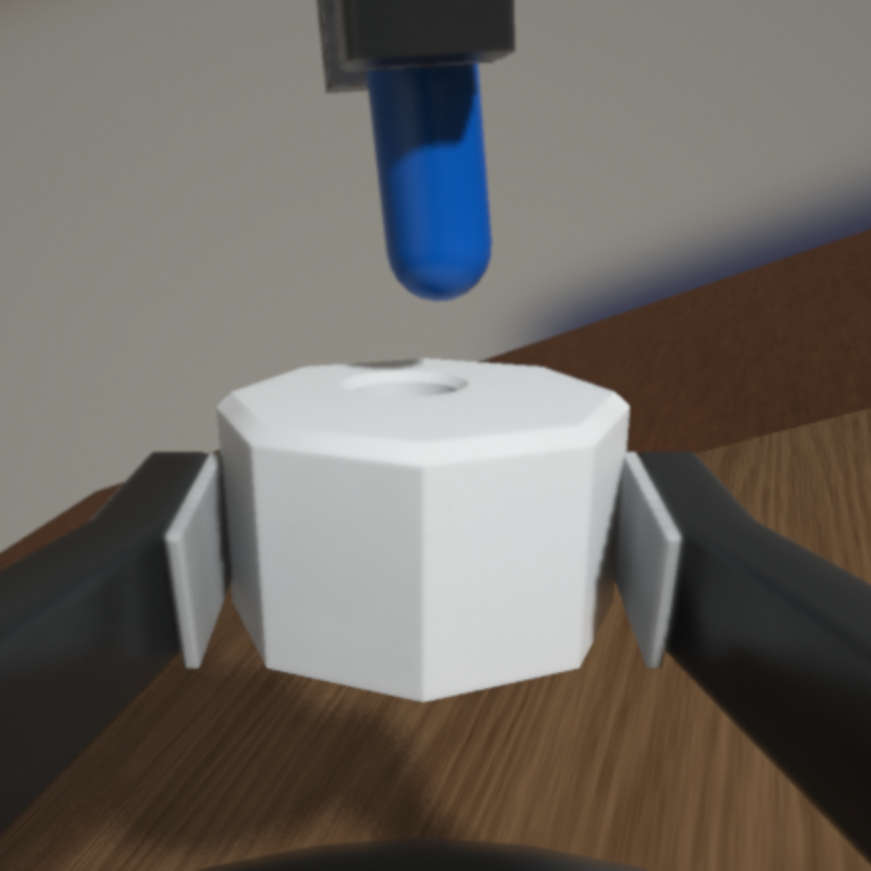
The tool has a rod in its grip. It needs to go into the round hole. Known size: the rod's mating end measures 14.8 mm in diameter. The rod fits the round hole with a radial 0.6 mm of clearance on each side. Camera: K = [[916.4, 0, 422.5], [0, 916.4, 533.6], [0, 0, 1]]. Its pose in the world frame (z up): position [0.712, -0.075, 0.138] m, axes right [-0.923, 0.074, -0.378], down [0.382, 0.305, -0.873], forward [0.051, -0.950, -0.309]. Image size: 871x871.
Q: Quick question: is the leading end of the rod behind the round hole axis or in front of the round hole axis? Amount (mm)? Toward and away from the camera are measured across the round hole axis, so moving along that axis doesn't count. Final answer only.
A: In front, 0.1 mm

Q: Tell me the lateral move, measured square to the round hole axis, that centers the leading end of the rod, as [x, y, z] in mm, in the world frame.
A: [5.2, -0.5, 2.1]

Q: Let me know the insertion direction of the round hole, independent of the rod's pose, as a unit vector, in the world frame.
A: [0.37, -0.05, -0.93]

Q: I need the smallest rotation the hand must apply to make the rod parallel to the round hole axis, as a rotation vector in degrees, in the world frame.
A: [-1, -6, 0]

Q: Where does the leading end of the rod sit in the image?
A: (443, 300)

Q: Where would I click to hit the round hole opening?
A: (405, 383)

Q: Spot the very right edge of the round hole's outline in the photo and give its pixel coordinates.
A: (459, 383)

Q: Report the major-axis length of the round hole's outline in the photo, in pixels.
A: 108 px

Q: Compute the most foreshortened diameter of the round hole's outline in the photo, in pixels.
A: 22 px

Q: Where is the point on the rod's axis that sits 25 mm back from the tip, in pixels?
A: (425, 108)

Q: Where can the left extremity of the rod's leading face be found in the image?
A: (433, 301)

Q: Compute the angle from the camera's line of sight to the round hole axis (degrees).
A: 78°

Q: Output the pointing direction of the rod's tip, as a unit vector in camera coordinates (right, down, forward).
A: [0.10, 0.93, 0.34]

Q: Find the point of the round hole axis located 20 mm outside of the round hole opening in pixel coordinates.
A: (404, 240)

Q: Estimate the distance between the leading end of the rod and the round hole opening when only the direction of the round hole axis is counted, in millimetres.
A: 12.0 mm

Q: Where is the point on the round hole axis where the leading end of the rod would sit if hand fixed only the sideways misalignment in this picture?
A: (404, 299)

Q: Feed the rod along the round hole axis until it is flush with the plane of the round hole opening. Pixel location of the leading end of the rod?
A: (443, 383)

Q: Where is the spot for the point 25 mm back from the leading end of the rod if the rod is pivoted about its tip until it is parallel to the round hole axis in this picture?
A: (445, 107)
